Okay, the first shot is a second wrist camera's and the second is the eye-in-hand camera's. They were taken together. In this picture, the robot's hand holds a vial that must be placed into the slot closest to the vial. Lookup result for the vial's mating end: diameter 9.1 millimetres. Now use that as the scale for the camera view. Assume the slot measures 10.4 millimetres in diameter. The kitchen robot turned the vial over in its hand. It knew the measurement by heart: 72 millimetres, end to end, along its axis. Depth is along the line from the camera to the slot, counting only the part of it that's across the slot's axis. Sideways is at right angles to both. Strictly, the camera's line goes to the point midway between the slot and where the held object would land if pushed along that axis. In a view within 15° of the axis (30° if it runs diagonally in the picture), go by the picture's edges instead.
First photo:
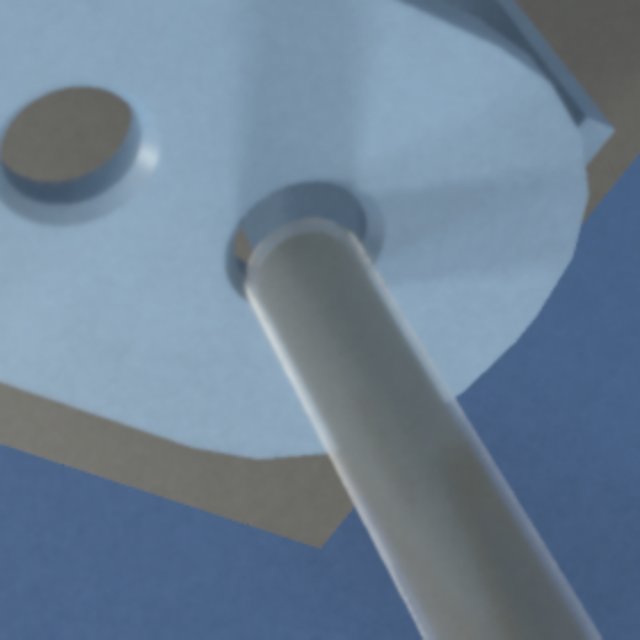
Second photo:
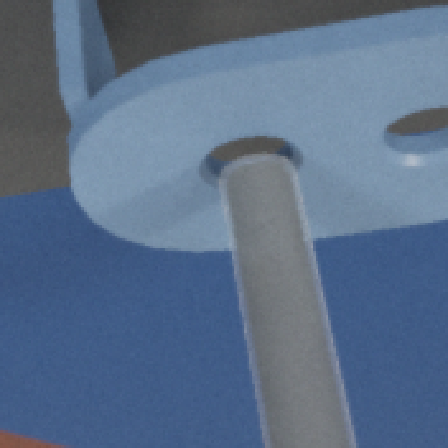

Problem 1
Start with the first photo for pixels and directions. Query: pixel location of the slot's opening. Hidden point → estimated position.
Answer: [305, 246]
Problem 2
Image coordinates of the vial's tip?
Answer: [300, 263]
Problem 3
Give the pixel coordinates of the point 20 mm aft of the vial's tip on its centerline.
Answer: [406, 453]
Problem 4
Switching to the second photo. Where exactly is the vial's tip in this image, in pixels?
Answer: [256, 170]
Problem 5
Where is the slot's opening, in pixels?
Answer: [250, 165]
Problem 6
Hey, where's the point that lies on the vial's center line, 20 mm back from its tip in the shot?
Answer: [287, 329]
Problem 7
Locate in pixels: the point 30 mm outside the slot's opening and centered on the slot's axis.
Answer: [296, 407]
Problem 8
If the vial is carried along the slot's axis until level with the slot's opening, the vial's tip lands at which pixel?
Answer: [254, 161]
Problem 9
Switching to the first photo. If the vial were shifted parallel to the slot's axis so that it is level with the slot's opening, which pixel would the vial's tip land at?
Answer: [294, 252]
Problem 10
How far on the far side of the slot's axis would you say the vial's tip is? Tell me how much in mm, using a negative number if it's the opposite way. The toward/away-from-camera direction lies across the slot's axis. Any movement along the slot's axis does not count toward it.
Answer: 0
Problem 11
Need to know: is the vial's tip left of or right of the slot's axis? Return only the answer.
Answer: left
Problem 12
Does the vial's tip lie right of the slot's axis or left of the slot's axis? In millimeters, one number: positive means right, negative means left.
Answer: -1
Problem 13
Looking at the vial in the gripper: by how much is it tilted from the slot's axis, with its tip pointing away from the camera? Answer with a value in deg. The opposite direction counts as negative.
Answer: 1
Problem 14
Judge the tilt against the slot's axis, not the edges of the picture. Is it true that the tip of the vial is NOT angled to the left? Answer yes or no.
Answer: no
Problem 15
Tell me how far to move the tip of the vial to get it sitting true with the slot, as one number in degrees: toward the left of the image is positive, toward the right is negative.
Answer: -2°
